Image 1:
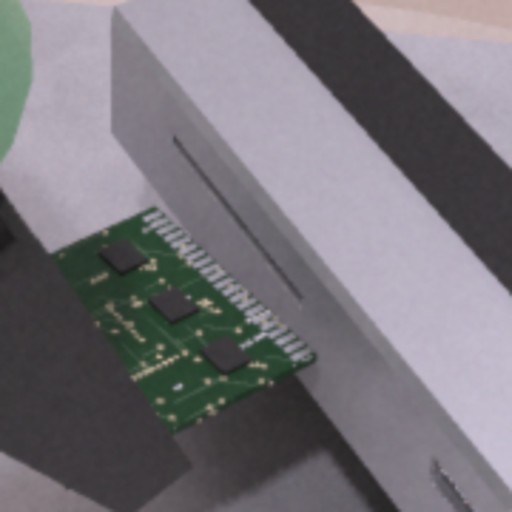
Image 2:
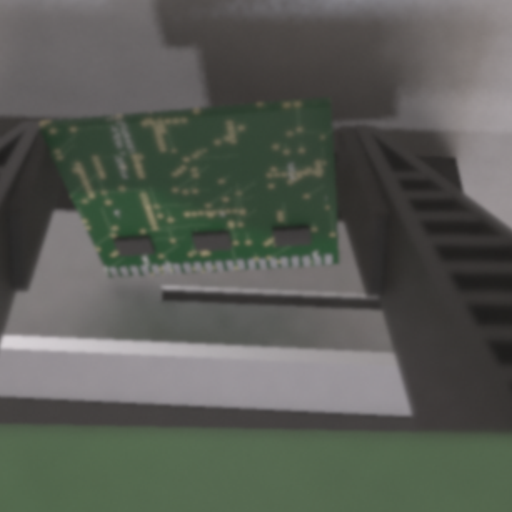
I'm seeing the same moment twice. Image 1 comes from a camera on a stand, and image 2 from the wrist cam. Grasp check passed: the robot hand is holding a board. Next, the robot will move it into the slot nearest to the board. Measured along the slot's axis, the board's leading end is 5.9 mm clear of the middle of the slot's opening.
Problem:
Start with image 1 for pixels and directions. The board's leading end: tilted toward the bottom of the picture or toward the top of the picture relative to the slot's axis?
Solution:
Up
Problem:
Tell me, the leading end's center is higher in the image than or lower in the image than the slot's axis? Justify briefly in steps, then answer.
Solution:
Leading end at x=233, y=280, slot at x=233, y=217
Gap along the axis ≈ 5.9 mm
Pushed straight in, it lands at x=264, y=268
Its miss has a component of 59.6 px toward the bottom of the picture
Scale that way ≈ 6.01 px/mm
Offset = 59.6 / 6.01 = 9.9 mm
Answer: Lower
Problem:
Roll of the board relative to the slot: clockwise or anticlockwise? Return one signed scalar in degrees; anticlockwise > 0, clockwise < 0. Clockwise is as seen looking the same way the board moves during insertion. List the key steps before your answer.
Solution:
Across its leading end, its midline runs from x=156, y=209 to x=316, y=356
Matched to the slot, that would run from x=156, y=207 to x=316, y=359
So it's rolled about 2° anticlockwise
Answer: 2
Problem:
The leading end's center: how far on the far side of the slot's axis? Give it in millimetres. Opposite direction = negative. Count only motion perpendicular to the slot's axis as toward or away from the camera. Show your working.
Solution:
Image 1: leading end at x=233, y=280, slot at x=233, y=217
Image 2: leading end at x=222, y=267, slot at x=278, y=298
Let g be the gap along the axis, d the offset away from image 1's camera, and s the offset downward in image 1
s ≈ 9.9 mm
In image 1 it looks 3.5 mm out along the axis: 0.93 g + 0.37 d - 0.01 s = 3.5
In image 2 it looks 3.5 mm out along the axis: 0.47 g + 0.75 d + 0.46 s = 3.5
Solving: g = 5.9 mm, d = -5.1 mm
Answer: -5.1
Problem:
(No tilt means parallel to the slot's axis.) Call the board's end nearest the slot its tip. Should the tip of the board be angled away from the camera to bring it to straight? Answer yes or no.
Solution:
no
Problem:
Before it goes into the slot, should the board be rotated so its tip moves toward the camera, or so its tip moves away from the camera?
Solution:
It should be rotated so its tip moves toward the camera.
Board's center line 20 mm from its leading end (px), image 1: x=135, y=327
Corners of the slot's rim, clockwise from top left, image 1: x=171, y=133, x=300, y=296, x=300, y=307, x=171, y=143
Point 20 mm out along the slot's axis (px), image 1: x=127, y=255
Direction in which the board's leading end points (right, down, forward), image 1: [0.82, -0.35, 0.45]
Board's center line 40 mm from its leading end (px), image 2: x=190, y=146
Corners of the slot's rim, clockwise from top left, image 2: x=162, y=287, x=395, y=297, x=397, y=309, x=161, y=299
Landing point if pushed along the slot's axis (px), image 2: x=221, y=283
